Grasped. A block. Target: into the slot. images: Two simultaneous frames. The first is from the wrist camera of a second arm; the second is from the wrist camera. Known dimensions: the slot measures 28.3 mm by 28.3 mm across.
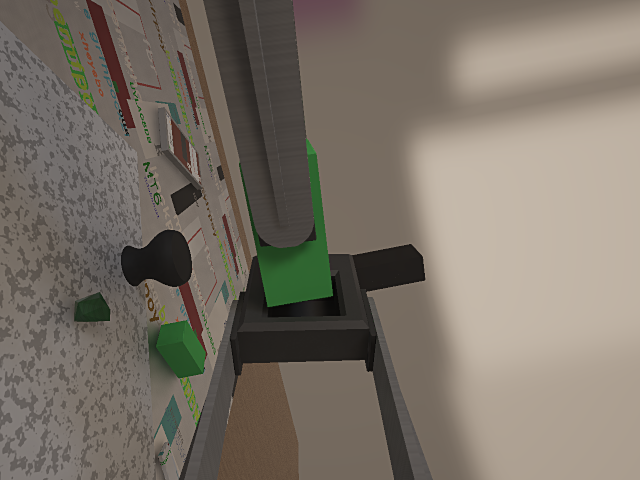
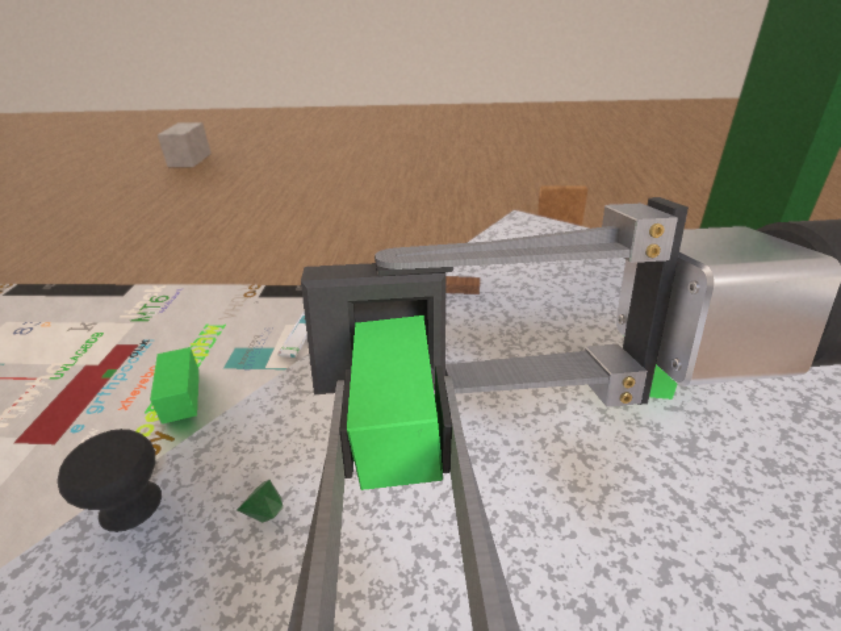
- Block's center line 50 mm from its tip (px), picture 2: x=396, y=441
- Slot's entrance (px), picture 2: x=392, y=337
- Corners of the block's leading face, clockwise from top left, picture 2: x=357, y=323, x=421, y=316, x=427, y=367, x=367, y=374
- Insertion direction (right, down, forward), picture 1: [-0.01, 0.88, 0.47]
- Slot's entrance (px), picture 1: x=303, y=291
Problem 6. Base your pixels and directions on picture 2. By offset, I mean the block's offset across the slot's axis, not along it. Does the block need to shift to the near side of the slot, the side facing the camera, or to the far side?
near
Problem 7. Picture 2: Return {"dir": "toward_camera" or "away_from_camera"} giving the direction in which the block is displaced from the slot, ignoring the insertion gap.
{"dir": "away_from_camera"}
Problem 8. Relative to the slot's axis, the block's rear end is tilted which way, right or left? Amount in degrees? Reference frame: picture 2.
Left, 4°
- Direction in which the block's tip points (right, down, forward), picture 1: [0.11, 0.90, 0.42]
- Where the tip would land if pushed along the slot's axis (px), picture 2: x=392, y=342
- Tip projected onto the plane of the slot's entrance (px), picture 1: x=298, y=291
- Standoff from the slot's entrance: 3.0 mm
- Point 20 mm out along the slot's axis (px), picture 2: x=396, y=362
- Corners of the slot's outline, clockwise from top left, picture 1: x=271, y=273, x=334, y=272, x=340, y=312, x=267, y=314
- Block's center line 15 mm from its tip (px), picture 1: x=293, y=253
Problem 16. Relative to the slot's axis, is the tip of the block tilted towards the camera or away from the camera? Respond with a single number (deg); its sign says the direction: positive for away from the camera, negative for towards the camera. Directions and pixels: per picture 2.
-6
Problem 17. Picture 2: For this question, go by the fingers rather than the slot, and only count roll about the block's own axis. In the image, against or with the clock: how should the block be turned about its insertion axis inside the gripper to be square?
with the clock
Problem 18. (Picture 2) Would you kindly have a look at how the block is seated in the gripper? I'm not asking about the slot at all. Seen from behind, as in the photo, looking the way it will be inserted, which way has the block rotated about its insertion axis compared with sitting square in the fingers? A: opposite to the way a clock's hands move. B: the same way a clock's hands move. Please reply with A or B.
A
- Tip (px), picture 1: x=298, y=285
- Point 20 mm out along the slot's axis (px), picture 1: x=303, y=249
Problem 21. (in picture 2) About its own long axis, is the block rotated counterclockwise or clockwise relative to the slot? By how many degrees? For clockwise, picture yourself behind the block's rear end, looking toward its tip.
Counterclockwise, 5°
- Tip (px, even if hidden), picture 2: x=393, y=346
